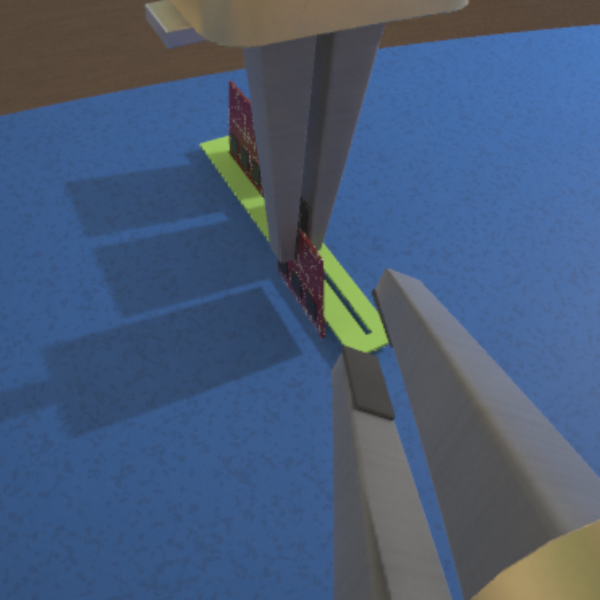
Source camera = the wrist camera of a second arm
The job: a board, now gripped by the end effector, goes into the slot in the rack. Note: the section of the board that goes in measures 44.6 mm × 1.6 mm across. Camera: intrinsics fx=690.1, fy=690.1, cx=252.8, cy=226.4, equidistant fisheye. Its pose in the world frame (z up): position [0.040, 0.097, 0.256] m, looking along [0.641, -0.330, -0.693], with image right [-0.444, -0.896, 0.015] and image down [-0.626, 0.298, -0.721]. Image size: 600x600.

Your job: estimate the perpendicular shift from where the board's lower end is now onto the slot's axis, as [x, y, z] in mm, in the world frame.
[-5.9, -20.0, 0.0]
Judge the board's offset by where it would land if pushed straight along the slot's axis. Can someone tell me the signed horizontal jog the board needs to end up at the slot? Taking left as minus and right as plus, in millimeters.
+20 mm
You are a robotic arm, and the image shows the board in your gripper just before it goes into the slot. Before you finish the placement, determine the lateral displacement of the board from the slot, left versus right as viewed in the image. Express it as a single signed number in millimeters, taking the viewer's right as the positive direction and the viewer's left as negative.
-20 mm
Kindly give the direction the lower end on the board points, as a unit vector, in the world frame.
[0.00, -0.11, -0.99]
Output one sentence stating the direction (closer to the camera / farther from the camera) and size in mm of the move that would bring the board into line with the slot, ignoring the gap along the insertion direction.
Move it 7 mm farther from the camera.
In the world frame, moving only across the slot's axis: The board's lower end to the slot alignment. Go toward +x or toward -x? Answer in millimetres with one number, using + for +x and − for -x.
-6
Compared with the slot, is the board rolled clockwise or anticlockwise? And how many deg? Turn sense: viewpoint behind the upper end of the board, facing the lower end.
Clockwise, 2 deg
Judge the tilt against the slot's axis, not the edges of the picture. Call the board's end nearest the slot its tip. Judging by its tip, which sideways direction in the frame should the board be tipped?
Left
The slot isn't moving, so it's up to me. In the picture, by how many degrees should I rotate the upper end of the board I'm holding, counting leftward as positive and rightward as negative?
-5°
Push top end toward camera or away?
away
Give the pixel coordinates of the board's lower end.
(300, 304)
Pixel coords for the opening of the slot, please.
(343, 299)
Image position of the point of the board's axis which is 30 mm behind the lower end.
(298, 263)
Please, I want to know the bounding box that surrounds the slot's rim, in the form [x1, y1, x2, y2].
[315, 265, 372, 335]
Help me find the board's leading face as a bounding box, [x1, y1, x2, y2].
[278, 272, 324, 339]
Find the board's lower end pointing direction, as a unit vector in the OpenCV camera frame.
[0.09, 0.68, 0.72]
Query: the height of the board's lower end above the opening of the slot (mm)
0 mm
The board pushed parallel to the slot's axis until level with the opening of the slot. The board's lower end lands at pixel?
(300, 304)
